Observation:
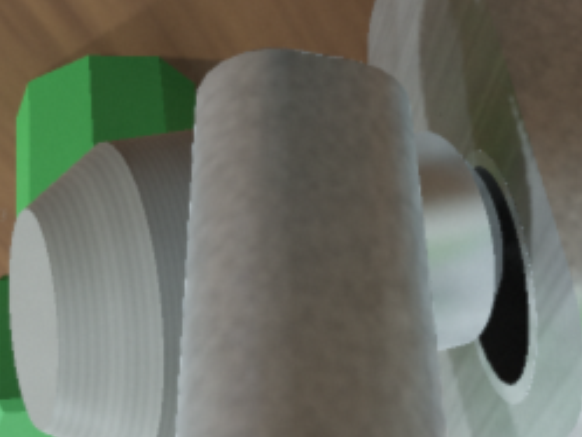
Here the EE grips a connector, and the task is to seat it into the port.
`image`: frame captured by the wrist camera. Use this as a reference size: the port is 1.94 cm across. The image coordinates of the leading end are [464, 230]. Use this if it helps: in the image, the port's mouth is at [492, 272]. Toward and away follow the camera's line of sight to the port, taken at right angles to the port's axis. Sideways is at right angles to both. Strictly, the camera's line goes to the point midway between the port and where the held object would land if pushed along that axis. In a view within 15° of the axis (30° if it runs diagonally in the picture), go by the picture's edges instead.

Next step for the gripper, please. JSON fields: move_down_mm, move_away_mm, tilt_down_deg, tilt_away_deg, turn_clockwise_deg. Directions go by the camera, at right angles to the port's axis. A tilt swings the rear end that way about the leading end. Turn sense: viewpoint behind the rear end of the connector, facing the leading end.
{"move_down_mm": 3.9, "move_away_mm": 4.0, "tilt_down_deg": -4, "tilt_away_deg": 13, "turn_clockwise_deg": 0}
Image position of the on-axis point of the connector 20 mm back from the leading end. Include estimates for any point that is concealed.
[275, 267]
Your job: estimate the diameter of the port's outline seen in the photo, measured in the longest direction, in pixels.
221
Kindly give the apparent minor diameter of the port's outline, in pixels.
61
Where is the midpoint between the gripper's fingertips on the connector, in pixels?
[249, 229]
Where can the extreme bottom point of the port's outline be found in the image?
[509, 385]
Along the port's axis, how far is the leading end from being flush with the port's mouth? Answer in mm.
3.5 mm
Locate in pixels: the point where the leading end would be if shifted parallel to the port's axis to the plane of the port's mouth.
[498, 226]
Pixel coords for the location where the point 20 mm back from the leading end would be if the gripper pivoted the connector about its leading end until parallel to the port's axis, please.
[260, 252]
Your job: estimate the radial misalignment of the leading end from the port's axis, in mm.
5.6
